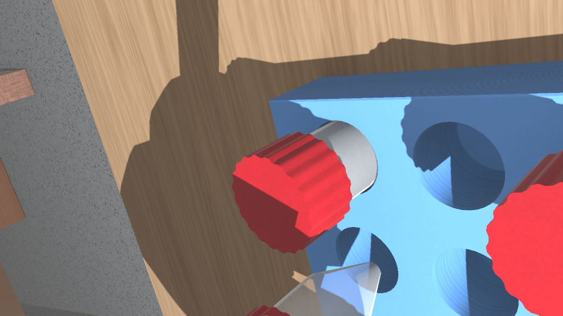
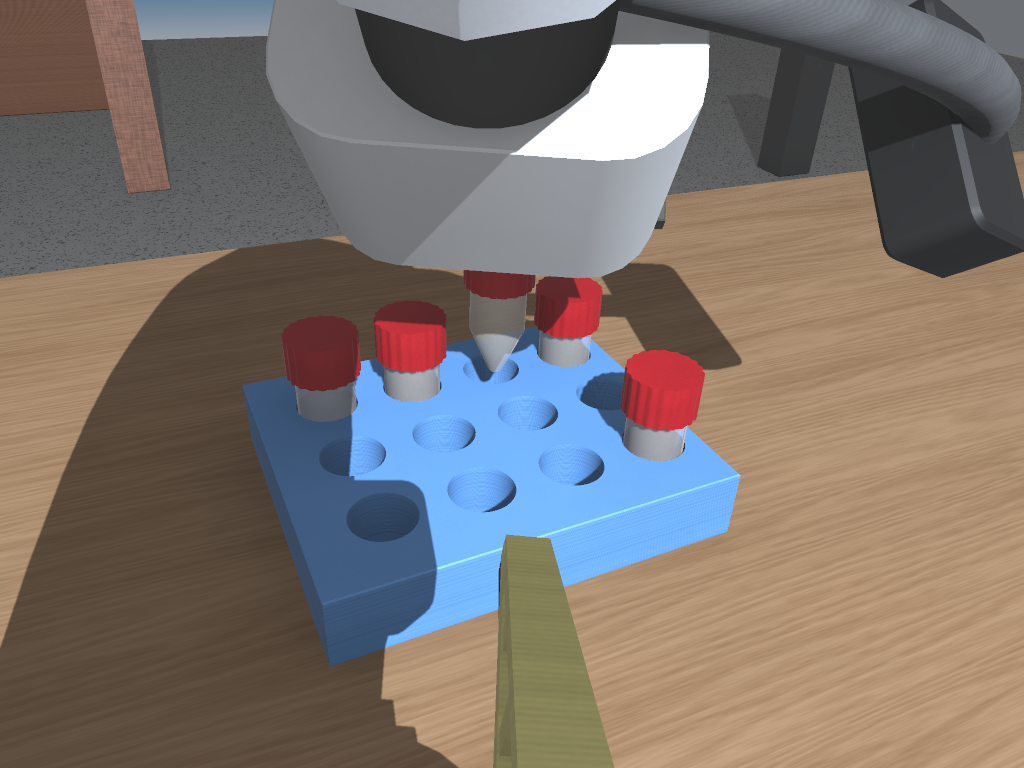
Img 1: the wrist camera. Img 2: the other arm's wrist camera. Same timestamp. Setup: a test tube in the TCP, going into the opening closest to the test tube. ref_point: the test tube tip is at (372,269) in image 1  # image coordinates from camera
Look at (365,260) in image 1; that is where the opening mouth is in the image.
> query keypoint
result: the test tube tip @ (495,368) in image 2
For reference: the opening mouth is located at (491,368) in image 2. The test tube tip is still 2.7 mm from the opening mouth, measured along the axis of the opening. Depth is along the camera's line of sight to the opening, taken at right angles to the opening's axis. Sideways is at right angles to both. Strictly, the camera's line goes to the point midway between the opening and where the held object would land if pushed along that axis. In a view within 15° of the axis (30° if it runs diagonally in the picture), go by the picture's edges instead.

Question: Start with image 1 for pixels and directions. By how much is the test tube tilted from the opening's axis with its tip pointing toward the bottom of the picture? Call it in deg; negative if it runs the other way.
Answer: -1.2
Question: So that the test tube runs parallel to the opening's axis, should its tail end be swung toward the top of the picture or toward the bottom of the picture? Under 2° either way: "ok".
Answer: ok
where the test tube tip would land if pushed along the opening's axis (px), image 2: (494,374)
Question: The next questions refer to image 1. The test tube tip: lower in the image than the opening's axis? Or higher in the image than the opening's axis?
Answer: lower
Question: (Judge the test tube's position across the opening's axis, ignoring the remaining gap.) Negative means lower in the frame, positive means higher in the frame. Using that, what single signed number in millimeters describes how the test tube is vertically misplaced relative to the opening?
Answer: -3.1 mm
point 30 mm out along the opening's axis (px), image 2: (493,296)
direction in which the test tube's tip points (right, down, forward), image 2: [-0.05, 0.83, 0.56]
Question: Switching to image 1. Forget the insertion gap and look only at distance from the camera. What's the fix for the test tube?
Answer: Move it away from the camera.
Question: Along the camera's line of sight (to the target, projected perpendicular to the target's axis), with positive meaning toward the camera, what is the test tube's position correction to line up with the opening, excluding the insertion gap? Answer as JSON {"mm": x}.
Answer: {"mm": -2.8}
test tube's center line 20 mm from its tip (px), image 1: (328,313)
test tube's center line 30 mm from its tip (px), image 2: (498,295)
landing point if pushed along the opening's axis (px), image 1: (378,264)
